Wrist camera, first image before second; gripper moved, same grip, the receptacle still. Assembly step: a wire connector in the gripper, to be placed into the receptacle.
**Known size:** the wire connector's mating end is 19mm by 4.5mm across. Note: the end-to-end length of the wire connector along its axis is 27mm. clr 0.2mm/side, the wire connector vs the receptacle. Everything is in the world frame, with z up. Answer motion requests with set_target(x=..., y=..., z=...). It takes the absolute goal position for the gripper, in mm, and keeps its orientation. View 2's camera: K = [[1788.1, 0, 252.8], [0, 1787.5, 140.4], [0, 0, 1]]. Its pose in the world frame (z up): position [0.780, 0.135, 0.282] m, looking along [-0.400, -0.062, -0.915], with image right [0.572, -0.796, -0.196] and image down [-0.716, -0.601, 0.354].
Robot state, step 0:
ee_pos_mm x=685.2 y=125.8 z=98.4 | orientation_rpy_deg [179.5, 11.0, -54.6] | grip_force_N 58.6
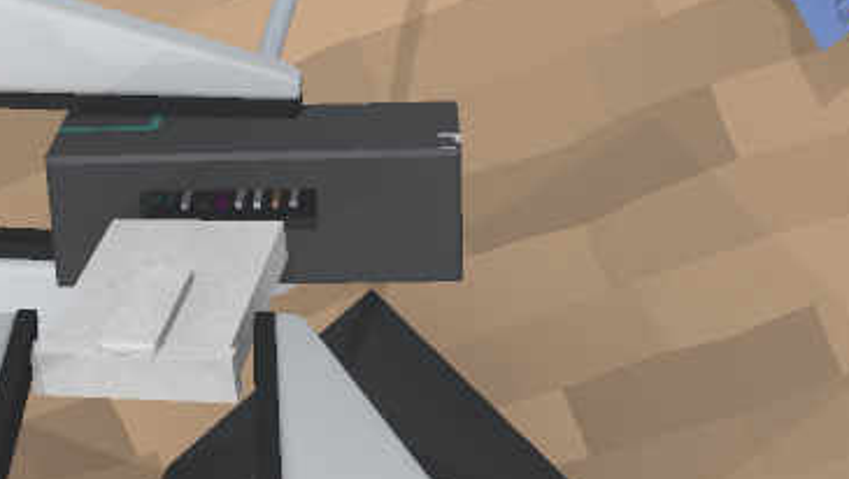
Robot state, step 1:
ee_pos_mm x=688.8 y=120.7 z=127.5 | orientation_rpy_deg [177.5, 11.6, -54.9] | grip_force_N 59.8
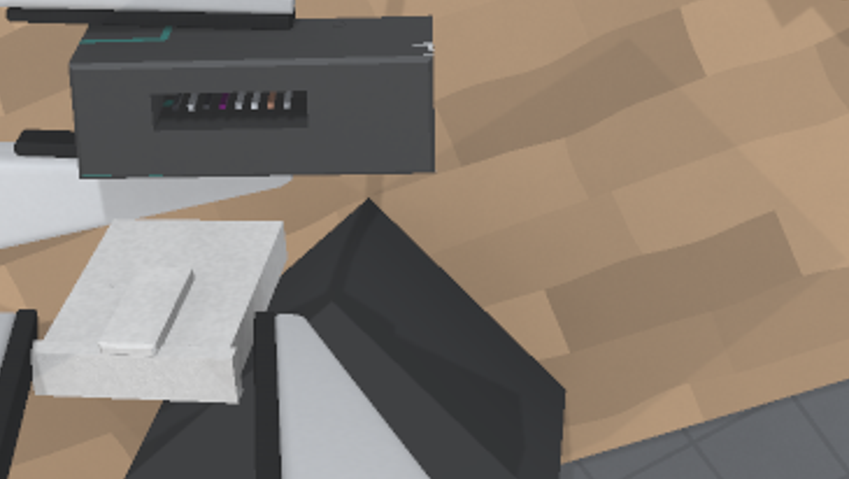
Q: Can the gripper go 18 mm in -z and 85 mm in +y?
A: set_target(x=688.8, y=205.7, z=109.5)
